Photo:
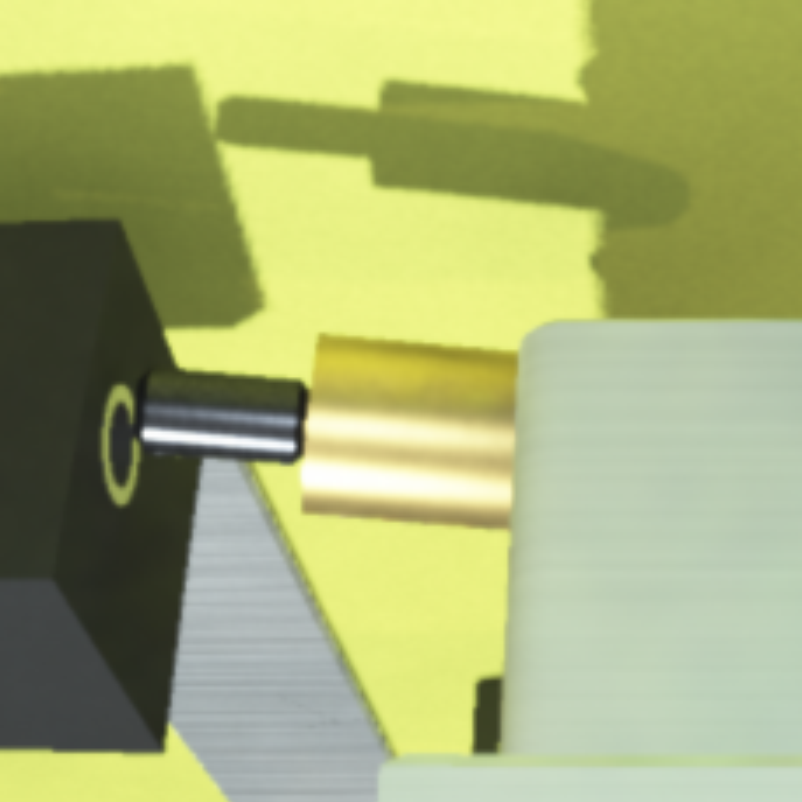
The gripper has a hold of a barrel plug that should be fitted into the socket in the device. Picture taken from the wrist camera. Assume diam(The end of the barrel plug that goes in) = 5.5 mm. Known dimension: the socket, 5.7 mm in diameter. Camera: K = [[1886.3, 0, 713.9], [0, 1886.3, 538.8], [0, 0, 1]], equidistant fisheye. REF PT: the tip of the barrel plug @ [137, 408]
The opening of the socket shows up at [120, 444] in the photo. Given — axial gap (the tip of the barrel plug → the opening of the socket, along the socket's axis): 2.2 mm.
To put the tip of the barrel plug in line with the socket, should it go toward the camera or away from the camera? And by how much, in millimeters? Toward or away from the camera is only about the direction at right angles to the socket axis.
3.5 mm away
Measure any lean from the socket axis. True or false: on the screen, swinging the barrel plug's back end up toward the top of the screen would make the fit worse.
False
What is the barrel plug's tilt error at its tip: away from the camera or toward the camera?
The tip is off by 9.4° toward the camera.
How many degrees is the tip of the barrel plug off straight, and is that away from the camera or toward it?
9.4°, toward the camera
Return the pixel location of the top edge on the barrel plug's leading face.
[140, 378]
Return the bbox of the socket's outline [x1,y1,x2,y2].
[107, 400, 132, 488]
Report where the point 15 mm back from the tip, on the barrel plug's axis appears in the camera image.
[373, 428]
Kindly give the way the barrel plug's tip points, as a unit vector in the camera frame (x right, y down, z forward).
[-0.98, -0.08, -0.19]
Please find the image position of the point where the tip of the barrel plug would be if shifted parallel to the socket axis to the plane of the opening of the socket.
[104, 409]
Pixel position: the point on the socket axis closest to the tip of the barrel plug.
[152, 444]
